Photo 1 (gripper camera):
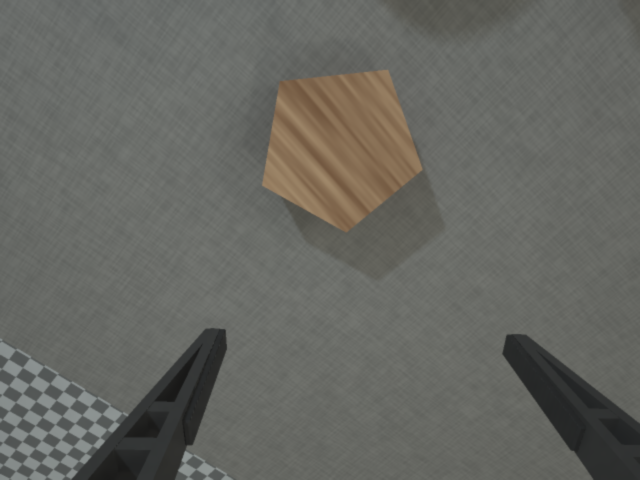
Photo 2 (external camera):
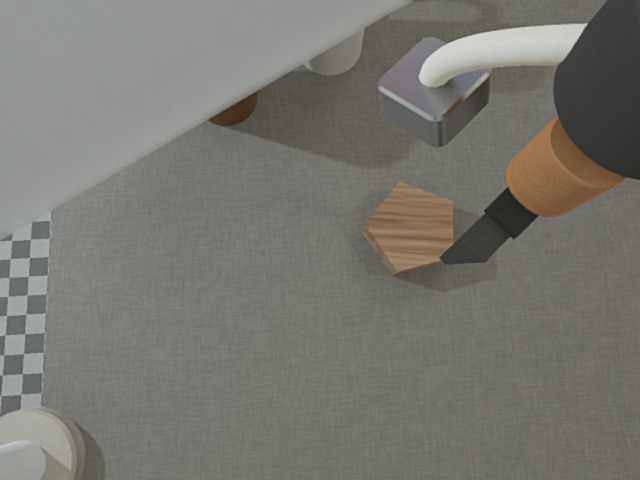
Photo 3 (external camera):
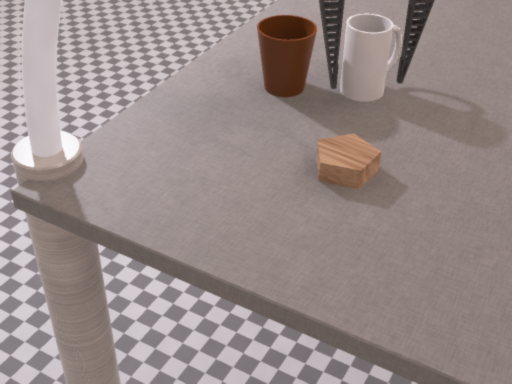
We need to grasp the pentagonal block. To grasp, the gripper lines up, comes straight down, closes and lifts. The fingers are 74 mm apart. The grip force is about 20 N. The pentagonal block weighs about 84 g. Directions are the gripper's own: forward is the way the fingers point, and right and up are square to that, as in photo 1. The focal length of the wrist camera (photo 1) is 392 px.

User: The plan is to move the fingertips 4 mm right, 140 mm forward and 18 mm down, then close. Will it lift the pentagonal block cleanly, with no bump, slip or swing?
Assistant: No

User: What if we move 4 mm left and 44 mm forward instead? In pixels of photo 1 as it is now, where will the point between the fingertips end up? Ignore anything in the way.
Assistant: [340, 270]

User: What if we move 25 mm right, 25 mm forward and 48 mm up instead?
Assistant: [454, 147]
